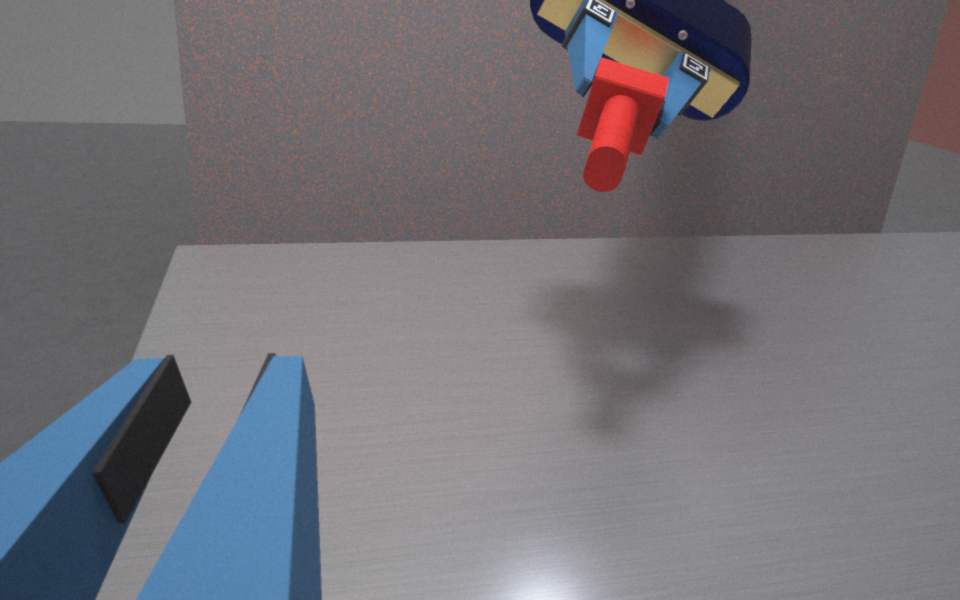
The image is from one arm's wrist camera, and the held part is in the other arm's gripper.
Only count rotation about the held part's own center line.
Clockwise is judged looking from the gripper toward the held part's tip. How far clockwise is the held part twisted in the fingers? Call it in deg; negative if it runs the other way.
14
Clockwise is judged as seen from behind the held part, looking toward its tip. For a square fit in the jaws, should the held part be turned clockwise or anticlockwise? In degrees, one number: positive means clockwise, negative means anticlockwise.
-14
